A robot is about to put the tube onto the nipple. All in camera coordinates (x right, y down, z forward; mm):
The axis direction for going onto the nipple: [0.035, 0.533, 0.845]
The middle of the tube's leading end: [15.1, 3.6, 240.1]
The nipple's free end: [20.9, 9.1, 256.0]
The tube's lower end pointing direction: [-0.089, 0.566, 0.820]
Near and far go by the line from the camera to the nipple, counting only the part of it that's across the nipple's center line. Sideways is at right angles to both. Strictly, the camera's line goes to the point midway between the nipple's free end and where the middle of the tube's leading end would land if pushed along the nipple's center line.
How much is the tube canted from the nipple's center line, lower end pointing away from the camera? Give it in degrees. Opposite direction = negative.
-3
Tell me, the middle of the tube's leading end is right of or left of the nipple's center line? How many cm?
left, 0.49 cm
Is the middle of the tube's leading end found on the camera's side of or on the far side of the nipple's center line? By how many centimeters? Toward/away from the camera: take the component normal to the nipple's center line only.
camera's side, 0.42 cm
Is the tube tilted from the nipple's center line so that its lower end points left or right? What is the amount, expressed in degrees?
left, 7°
